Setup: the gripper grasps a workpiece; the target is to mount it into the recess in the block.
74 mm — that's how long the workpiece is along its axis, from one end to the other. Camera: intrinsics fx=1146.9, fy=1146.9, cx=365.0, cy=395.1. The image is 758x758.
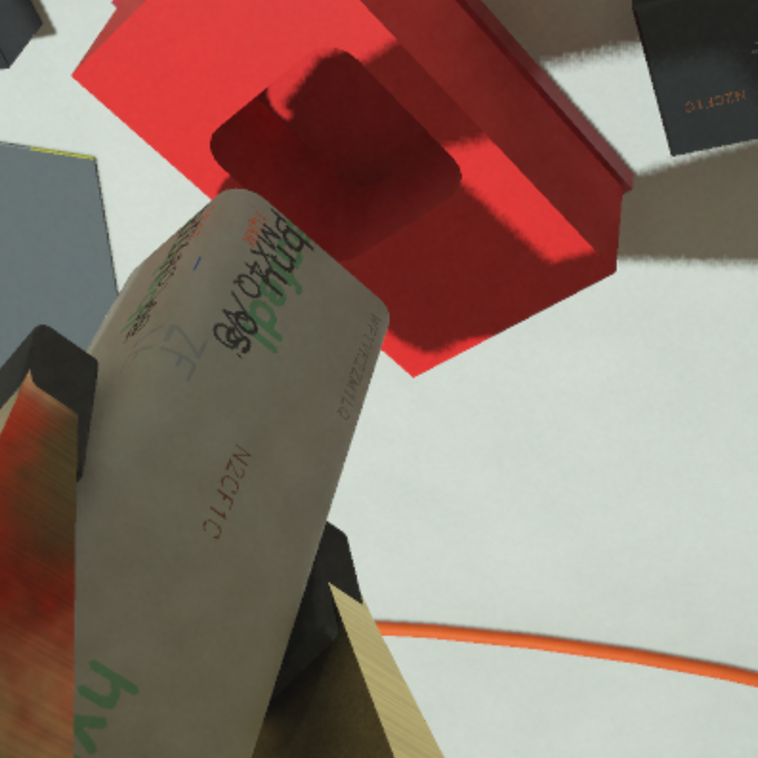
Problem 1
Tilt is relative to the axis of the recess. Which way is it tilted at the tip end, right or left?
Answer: right
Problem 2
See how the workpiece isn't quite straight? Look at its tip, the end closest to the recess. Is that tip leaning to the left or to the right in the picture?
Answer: Right
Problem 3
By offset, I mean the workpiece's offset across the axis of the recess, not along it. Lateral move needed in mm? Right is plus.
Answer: 3.2 mm
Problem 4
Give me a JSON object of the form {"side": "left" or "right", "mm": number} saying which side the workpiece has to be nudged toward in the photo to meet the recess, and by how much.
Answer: {"side": "right", "mm": 3.2}
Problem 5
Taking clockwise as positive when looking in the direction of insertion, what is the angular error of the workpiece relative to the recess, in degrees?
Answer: -3°
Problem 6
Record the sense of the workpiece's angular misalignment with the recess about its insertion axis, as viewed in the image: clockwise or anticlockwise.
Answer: anticlockwise
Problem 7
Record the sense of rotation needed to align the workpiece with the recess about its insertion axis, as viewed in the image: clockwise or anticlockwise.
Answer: clockwise
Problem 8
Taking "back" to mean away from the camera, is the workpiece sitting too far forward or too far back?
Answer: too far back
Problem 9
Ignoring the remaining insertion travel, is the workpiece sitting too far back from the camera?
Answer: Yes.
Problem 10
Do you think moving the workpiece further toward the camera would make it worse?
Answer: No
